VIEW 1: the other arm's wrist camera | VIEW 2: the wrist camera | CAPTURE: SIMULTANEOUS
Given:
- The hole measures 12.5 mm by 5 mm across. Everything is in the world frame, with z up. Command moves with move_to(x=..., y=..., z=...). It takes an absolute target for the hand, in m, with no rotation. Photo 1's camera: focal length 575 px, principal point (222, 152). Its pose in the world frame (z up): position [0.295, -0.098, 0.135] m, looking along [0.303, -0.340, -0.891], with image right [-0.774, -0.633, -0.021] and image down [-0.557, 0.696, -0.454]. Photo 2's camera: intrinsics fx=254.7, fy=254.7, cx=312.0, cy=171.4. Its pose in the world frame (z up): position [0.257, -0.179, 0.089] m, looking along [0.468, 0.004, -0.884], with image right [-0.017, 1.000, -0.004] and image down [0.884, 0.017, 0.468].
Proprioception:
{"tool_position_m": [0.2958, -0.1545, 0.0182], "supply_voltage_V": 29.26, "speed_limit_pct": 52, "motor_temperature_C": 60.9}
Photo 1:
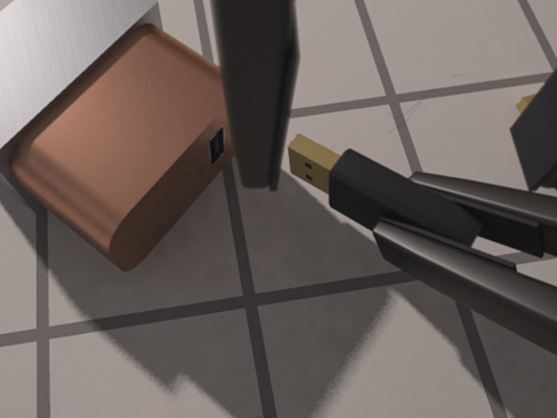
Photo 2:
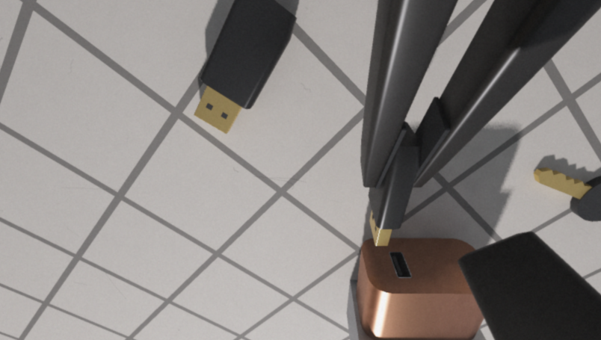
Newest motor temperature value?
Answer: 60.9 C

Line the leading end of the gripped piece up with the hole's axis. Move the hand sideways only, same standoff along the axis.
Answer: move_to(x=0.2956, y=-0.1443, z=0.0196)
